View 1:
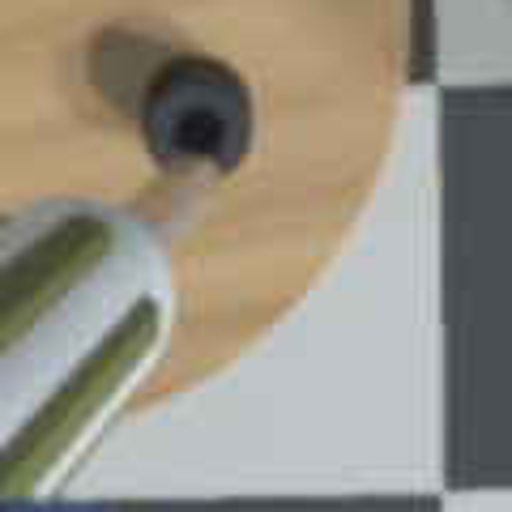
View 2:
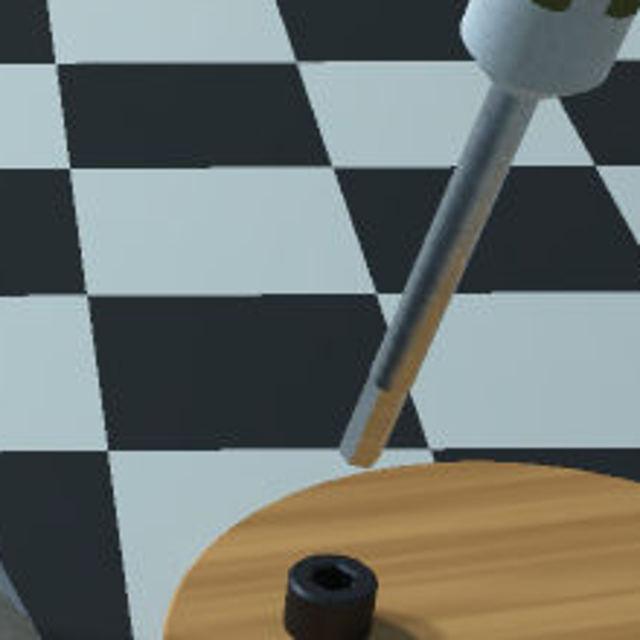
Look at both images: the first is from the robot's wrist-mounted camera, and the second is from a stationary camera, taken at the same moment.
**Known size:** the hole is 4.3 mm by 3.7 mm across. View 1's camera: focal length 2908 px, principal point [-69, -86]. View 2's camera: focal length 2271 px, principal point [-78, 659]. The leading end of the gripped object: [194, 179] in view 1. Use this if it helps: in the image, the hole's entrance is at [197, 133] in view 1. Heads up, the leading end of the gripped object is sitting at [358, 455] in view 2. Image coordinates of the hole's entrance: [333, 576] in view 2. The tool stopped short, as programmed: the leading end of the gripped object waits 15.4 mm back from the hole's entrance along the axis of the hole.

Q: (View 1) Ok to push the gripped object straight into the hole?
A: No. Swing the gripped object's back end 9° right and 14° away from the camera, pivoting on its tip. Twist it 18° counterclockwise, as seen from its back end. Move the gripped object 2.7 mm away from the camera. Then push it straight in.

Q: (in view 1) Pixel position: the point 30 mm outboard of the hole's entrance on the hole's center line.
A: [199, 301]

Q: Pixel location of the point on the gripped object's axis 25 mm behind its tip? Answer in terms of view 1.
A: [133, 237]

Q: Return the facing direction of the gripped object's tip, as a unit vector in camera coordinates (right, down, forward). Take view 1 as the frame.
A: [0.24, -0.06, 0.97]

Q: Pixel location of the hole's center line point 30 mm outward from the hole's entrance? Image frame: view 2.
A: [370, 298]

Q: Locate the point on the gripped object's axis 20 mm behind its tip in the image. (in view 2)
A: [428, 293]

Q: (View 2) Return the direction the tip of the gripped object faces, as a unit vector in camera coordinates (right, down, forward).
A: [-0.14, 0.61, 0.78]

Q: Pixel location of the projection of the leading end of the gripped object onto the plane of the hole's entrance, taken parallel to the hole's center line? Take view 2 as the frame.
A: [339, 592]

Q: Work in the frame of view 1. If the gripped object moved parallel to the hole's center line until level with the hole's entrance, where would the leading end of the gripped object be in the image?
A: [193, 100]
